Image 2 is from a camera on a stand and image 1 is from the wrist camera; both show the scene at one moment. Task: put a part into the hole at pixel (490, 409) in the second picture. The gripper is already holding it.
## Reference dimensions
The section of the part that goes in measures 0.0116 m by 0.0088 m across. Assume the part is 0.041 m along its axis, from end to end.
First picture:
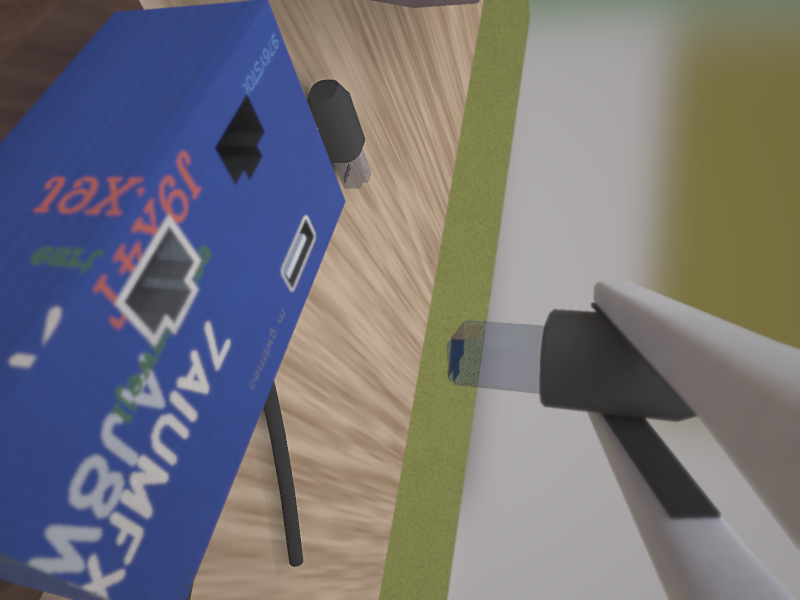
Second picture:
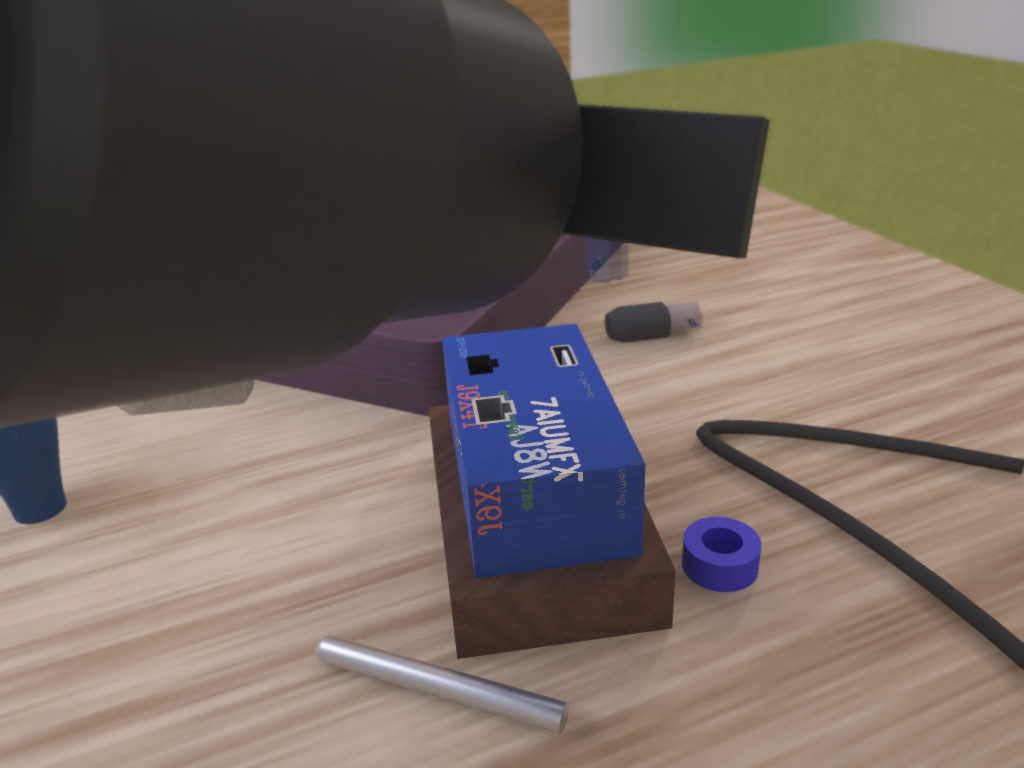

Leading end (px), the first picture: [456, 348]
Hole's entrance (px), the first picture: [161, 280]
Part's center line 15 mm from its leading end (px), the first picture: [546, 356]
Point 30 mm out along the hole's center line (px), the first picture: [385, 296]
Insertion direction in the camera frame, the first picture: [-0.95, -0.07, 0.31]
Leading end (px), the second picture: [606, 275]
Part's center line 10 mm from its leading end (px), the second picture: [606, 241]
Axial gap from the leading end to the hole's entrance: 29.5 mm
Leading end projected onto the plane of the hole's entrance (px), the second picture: [606, 367]
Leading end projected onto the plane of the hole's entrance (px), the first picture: [299, 333]
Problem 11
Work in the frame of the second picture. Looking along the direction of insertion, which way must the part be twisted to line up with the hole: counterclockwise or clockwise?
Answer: counterclockwise
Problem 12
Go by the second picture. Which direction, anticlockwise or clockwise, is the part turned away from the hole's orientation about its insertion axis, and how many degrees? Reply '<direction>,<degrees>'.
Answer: clockwise,37
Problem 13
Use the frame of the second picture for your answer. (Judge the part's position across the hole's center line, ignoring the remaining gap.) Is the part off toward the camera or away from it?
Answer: away
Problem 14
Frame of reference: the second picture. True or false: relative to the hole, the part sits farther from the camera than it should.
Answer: True
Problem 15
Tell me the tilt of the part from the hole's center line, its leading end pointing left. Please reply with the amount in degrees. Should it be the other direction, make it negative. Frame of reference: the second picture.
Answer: -1
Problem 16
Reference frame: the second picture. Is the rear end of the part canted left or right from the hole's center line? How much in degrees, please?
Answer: 1° left
